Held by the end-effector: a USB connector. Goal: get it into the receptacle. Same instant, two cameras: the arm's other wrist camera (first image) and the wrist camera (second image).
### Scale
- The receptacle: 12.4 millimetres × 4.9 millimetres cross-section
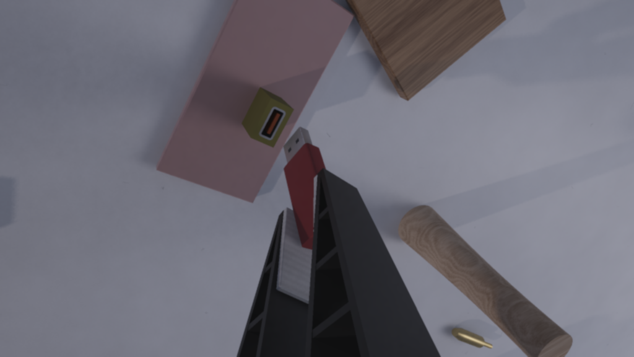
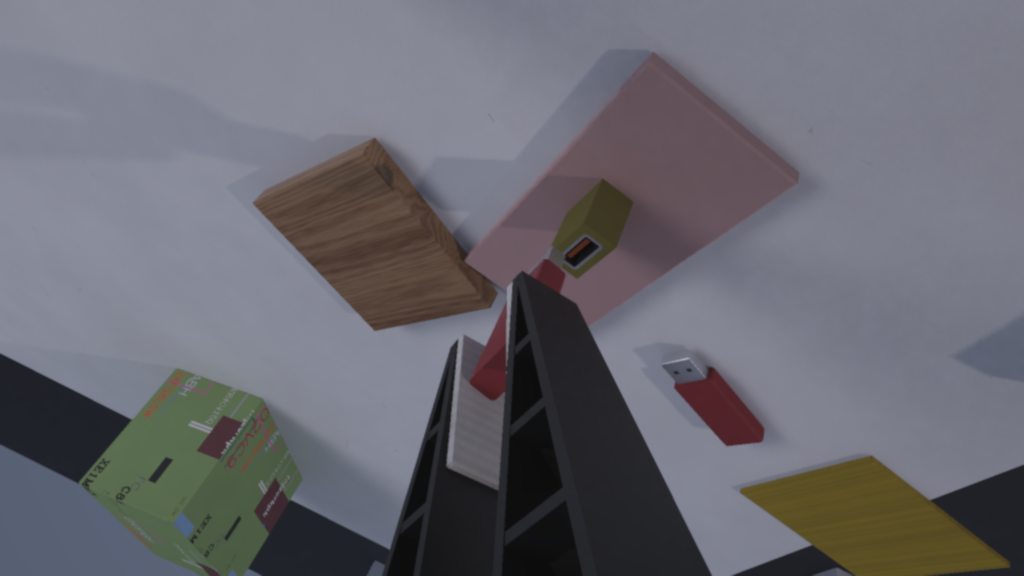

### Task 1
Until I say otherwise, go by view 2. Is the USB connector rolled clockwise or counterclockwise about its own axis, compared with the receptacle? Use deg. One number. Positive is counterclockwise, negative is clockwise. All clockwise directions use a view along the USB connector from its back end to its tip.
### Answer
-1

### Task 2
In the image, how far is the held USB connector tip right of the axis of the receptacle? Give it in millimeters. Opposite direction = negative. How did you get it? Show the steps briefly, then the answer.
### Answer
Tip at (545, 265), receptacle at (580, 252)
Gap along the axis ≈ 11.3 mm
Pushed straight in, it lands at (558, 237)
Its miss has a component of 26.1 px left
Scale that way ≈ 3.61 px/mm
Offset = 26.1 / 3.61 = 7.2 mm
=> -7.2

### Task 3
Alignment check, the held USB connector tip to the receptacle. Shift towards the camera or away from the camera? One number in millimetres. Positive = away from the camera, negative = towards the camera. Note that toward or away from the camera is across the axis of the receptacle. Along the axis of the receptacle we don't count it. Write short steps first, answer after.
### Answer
View 2: tip at (545, 265), receptacle at (580, 252)
View 1: tip at (295, 138), receptacle at (272, 123)
Let g be the gap along the axis, d the offset away from view 2's camera, and s the offset to the right in view 2
s ≈ -7.2 mm
In view 2 it looks 6.7 mm out along the axis: 0.72 g + 0.69 d + 0.02 s = 6.7
In view 1 it looks 10.5 mm out along the axis: 0.39 g - 0.61 d - 0.69 s = 10.5
Solving: g = 11.3 mm, d = -1.9 mm
=> 1.9

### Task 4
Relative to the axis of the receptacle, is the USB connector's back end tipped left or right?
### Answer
right

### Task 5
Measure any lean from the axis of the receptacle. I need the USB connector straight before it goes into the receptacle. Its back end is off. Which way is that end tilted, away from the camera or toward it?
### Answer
Toward the camera.
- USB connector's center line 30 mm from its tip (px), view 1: (310, 192)
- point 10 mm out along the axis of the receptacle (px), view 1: (278, 131)
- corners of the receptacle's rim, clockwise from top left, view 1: (274, 108), (284, 113), (270, 138), (260, 134)
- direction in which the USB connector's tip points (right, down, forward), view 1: [-0.21, -0.71, 0.67]
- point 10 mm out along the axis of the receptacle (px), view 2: (569, 277)
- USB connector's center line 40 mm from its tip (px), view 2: (513, 345)
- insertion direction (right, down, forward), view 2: [0.35, -0.70, 0.63]
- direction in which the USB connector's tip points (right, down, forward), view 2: [0.21, -0.46, 0.86]
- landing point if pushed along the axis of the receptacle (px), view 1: (287, 129)
